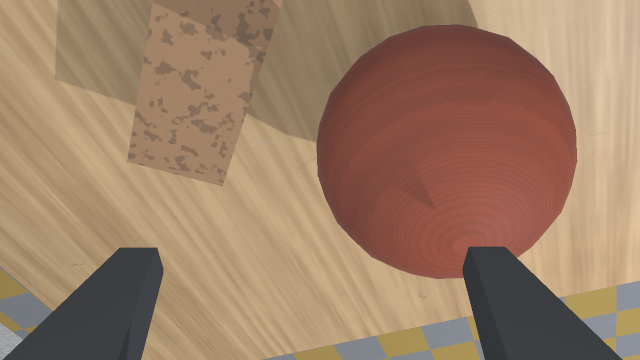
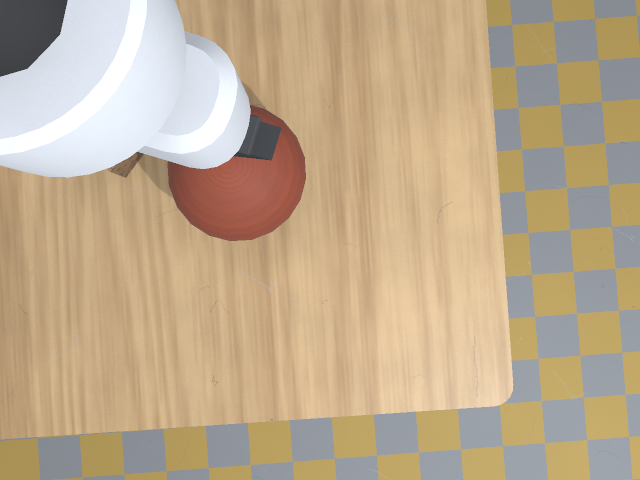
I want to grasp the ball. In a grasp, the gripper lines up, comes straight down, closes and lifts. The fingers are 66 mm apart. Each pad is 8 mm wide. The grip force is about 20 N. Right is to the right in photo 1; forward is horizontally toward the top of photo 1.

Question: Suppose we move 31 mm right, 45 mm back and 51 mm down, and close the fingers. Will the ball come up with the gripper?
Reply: No

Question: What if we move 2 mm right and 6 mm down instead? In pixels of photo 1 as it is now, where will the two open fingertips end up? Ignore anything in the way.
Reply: (174, 236) and (467, 235)

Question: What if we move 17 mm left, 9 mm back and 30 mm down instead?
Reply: (127, 196) and (371, 196)
